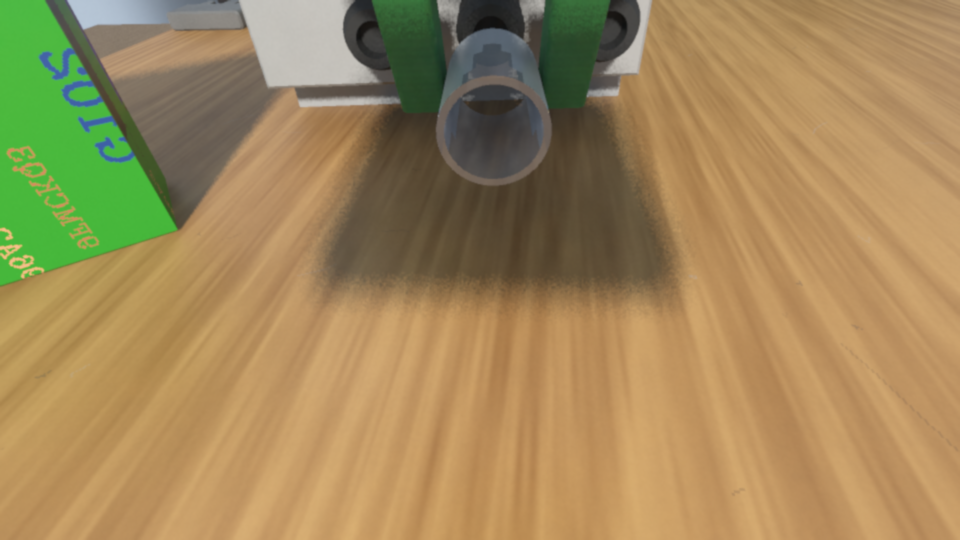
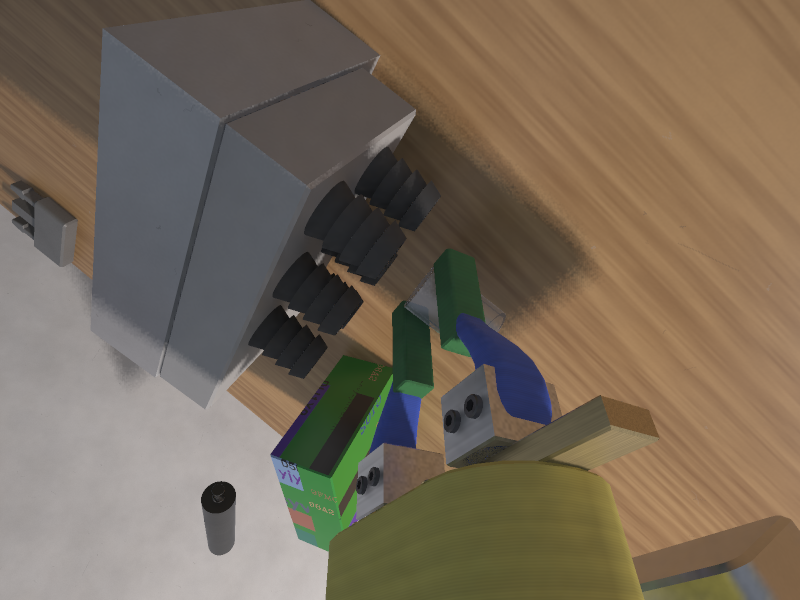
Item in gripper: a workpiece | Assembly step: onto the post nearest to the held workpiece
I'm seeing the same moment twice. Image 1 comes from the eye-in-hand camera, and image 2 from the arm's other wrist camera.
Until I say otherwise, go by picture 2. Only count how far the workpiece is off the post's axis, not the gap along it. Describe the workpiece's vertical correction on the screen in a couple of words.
Move it down
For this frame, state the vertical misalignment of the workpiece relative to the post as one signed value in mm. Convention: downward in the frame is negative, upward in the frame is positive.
+3 mm
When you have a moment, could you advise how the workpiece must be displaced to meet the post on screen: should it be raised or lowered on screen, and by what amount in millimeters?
Lowered, 3 mm
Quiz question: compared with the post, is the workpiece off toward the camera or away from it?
Away from it
